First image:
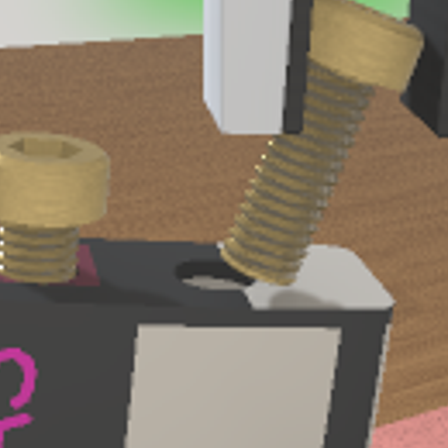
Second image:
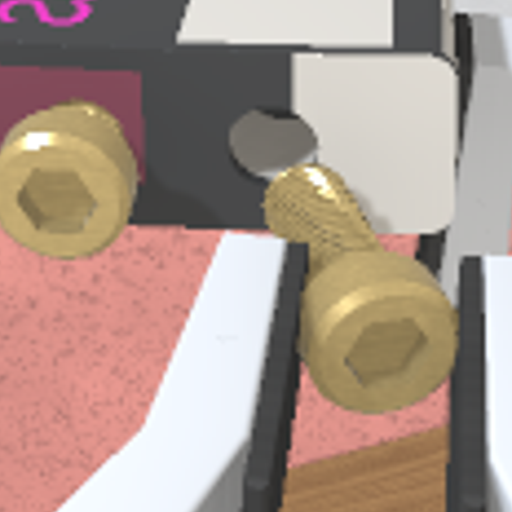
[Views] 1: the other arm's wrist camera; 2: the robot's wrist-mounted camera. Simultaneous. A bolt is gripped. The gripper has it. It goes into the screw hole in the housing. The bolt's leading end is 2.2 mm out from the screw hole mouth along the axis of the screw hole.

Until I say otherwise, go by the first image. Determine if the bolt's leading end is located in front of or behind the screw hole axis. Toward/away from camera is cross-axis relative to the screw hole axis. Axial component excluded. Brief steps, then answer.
The first image: tip at (256, 268), screw hole at (215, 274)
The second image: tip at (304, 200), screw hole at (272, 148)
Let g be the gap along the axis, d the offset away from the first image's camera, and s the offset to the right in the first image
s ≈ 3.9 mm
In the first image it looks 1.0 mm out along the axis: 0.94 g + 0.34 d - 0.01 s = 1.0
In the second image it looks 4.2 mm out along the axis: 0.45 g - 0.89 d + 0.08 s = 4.2
Solving: g = 2.3 mm, d = -3.2 mm
=> In front
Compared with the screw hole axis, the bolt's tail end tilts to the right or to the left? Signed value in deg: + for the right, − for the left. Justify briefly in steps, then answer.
Tip at (256, 268)
20 mm back along its center line: (338, 76)
If it were straight, that would be at (280, 64)
The difference has a component of 60.1 px to the right
At about 10.79 px/mm, that's 60.1 / 10.79 = 5.6 mm
Its tail end leans asin(5.6 / 20) = 16° that way, so its tip points to the left
=> 16
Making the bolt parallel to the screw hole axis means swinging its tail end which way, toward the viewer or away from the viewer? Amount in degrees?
Toward, 4°
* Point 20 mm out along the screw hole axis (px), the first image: (237, 76)
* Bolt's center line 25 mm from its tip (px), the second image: (382, 342)
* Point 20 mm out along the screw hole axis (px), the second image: (255, 257)
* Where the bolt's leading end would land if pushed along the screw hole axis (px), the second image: (306, 188)
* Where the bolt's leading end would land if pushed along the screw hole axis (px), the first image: (253, 290)
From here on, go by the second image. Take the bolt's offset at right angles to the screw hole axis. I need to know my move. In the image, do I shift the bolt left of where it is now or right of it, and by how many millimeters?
Left of it, 3.5 mm
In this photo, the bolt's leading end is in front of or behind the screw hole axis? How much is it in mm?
Behind, 3.7 mm
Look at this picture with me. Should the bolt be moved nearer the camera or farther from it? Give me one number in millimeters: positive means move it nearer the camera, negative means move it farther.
+3.7 mm
